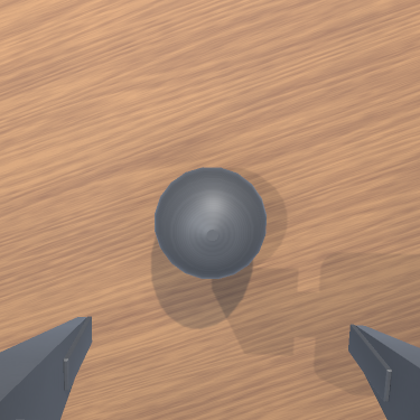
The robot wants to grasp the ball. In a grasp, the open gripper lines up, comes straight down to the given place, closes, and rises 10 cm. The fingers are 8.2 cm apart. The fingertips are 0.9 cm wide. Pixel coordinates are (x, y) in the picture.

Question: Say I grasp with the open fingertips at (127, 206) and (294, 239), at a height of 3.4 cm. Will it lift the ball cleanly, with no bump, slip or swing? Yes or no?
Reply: Yes
